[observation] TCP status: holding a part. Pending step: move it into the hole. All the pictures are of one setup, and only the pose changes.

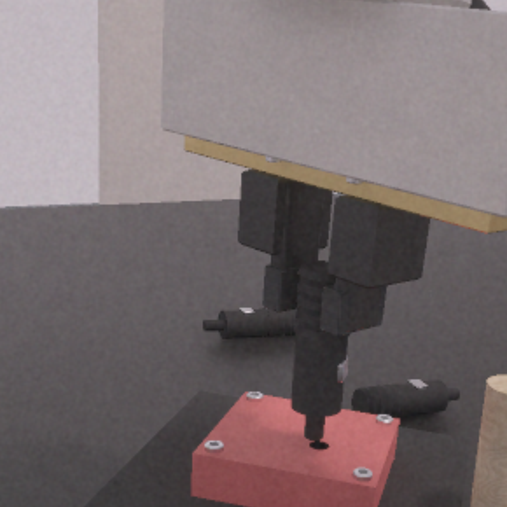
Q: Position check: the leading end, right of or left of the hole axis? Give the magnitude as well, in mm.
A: Left, 2.2 mm
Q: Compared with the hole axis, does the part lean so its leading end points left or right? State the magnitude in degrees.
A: Right, 1 degree
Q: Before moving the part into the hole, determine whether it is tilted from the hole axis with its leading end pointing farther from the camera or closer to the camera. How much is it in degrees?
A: 0 degrees
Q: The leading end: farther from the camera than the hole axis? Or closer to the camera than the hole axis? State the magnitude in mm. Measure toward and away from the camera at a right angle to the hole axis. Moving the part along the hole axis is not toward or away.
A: Closer, 2.4 mm
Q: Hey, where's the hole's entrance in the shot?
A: [319, 445]
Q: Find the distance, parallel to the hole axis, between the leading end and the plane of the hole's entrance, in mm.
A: 4.4 mm

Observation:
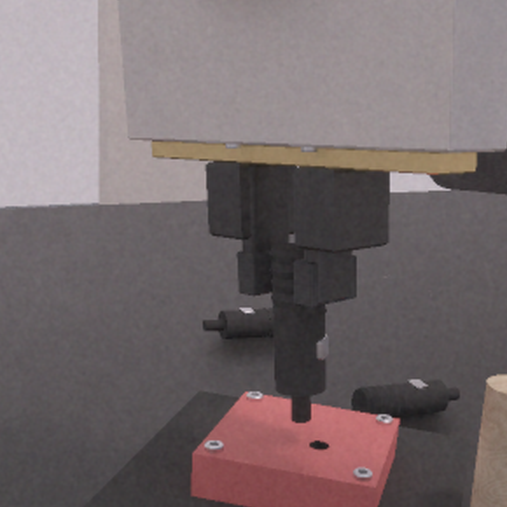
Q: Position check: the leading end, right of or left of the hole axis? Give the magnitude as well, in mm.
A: Left, 7.3 mm
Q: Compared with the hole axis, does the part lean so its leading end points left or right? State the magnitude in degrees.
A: Right, 6 degrees
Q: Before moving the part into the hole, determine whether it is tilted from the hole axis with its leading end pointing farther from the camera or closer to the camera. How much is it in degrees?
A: Closer, 5 degrees
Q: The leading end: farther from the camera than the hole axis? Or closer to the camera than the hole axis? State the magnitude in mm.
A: Farther, 1.1 mm
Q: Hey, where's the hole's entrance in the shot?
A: [319, 445]
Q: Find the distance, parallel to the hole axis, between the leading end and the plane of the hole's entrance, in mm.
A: 8.8 mm

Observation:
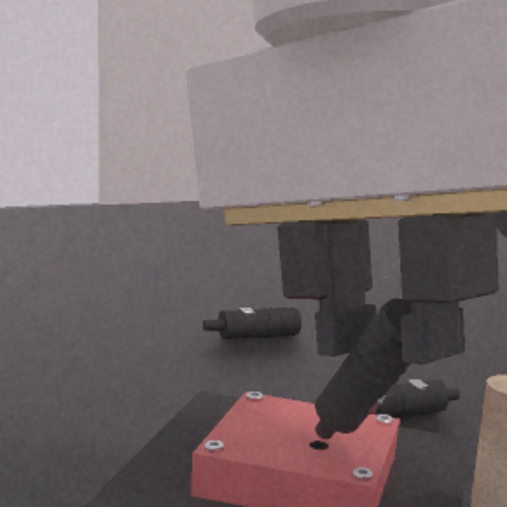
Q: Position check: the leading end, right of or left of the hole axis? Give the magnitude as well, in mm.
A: Right, 0.9 mm
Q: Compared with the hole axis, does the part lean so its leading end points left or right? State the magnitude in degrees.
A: Left, 22 degrees
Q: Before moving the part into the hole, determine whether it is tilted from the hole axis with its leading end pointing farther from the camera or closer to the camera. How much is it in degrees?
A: Farther, 23 degrees
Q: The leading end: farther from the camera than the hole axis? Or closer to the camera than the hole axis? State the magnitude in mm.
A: Farther, 1.4 mm
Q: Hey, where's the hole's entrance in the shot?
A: [319, 445]
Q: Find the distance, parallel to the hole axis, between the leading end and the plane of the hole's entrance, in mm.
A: 4.9 mm

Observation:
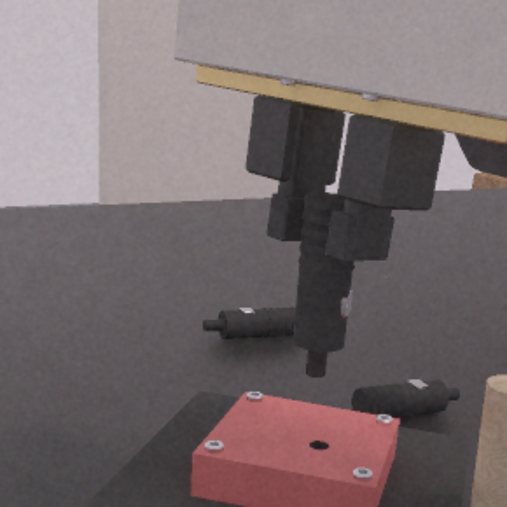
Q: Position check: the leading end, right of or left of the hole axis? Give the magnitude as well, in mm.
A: Left, 3.9 mm
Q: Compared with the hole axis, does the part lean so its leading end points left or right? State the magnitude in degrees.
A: 0 degrees
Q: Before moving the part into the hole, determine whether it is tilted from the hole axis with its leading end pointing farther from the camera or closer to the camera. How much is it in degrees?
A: 0 degrees
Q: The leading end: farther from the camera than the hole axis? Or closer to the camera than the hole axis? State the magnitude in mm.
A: Farther, 2.2 mm
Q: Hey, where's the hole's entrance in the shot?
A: [319, 445]
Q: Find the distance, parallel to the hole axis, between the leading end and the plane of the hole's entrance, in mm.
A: 26.2 mm

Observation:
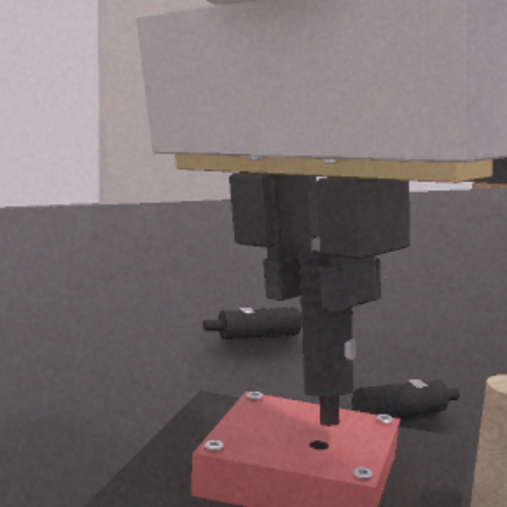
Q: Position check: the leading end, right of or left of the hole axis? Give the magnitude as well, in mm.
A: Right, 3.0 mm
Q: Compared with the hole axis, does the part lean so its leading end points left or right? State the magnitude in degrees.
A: Right, 8 degrees
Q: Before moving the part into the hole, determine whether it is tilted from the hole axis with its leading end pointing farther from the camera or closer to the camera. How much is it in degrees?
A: Closer, 14 degrees
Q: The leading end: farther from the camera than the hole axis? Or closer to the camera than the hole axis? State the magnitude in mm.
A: Farther, 3.3 mm
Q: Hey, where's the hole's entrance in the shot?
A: [319, 445]
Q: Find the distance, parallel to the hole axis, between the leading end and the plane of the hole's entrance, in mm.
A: 7.1 mm

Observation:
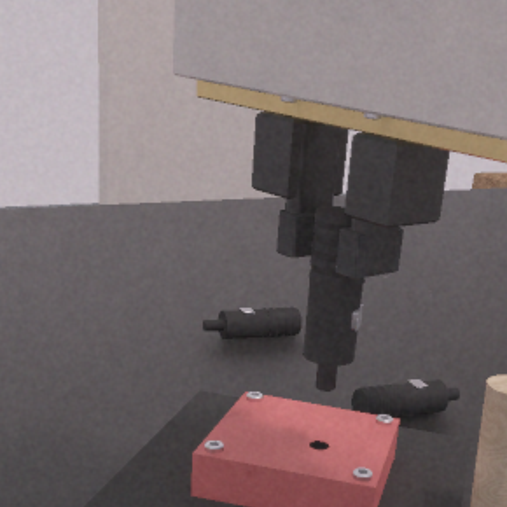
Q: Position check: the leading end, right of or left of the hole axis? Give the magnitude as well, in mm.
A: 0.0 mm
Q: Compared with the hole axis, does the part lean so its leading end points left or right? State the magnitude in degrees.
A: 0 degrees
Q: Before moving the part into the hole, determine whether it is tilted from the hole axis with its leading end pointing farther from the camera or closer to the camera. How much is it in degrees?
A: 0 degrees
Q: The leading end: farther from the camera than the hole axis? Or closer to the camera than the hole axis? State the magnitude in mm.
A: 0.0 mm
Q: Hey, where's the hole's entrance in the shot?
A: [319, 445]
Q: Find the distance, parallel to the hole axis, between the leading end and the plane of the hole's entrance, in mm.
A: 22.5 mm

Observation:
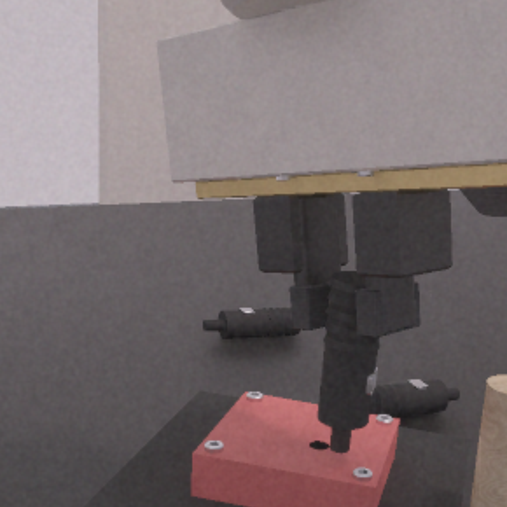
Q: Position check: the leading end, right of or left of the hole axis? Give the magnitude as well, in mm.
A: Right, 7.2 mm
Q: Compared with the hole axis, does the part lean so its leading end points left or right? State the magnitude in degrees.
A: 0 degrees
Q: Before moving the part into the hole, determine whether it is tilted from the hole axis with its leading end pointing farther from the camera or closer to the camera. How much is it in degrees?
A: 0 degrees
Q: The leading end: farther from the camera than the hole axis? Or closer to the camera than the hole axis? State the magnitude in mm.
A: Closer, 8.5 mm
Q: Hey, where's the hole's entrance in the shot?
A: [319, 445]
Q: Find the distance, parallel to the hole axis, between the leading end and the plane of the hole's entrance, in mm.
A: 3.7 mm
